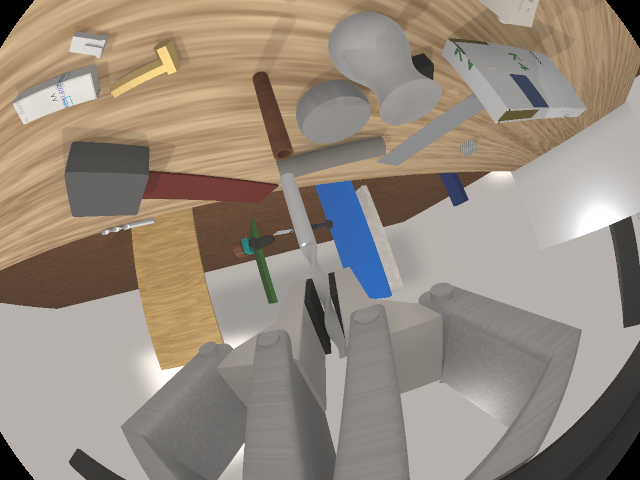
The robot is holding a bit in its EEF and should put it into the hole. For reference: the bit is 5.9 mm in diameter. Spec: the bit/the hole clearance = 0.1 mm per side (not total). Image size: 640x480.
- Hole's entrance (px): (283, 154)
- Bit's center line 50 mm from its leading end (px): (326, 299)
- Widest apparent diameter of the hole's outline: 14 px
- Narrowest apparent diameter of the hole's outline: 7 px
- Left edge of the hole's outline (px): (277, 156)
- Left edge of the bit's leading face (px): (281, 178)
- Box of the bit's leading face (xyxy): [280, 172, 292, 180]
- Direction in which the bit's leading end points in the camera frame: [-0.30, -0.88, 0.36]
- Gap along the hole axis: 13.7 mm
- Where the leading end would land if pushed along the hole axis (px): (278, 150)
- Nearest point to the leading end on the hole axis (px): (291, 180)
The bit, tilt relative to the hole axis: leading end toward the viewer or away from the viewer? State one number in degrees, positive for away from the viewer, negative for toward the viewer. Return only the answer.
11
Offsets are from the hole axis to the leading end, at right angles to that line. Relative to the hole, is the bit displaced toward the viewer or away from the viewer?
Toward the viewer
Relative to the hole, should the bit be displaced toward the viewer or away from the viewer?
Away from the viewer
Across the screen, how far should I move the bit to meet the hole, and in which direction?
1.6 mm to the right
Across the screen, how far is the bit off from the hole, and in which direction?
1.6 mm to the left
